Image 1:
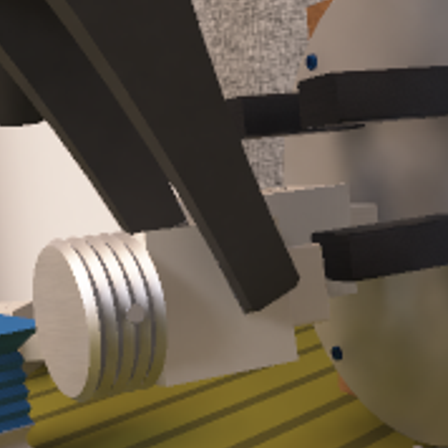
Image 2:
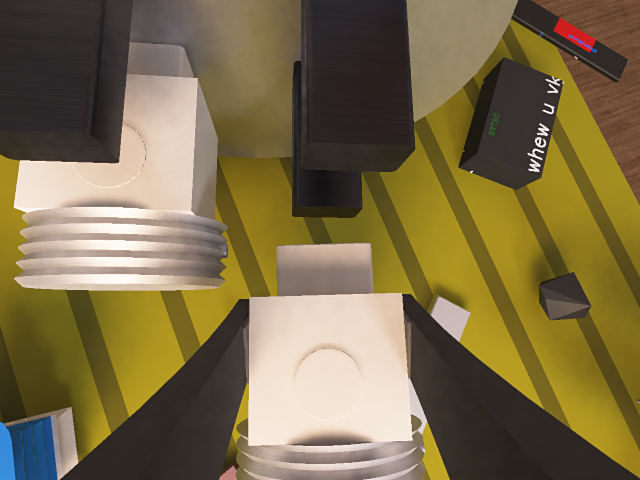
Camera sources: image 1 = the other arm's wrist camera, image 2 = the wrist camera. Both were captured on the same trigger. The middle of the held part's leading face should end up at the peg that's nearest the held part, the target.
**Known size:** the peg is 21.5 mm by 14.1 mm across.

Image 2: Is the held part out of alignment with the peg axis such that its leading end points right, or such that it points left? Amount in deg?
1° left
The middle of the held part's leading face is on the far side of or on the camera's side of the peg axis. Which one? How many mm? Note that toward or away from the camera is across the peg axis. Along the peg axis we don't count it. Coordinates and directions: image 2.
6.4 mm to the far side
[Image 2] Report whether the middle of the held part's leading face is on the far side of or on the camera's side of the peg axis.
Far side
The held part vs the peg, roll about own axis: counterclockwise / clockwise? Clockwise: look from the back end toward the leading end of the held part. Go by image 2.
Counterclockwise
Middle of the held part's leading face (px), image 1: (300, 284)
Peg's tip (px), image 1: (331, 256)
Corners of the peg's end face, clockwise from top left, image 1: (310, 232), (348, 234), (352, 283), (314, 278)
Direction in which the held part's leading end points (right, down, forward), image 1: [0.88, -0.15, 0.45]
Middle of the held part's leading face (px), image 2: (323, 249)
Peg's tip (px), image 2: (326, 212)
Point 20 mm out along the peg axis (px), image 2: (327, 274)
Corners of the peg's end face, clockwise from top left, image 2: (293, 205), (363, 207), (354, 218), (291, 216)
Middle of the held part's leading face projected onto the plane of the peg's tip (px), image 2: (323, 217)
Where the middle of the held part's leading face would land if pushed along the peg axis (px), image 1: (332, 278)
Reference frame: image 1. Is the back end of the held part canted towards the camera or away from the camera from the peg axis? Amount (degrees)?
1° towards
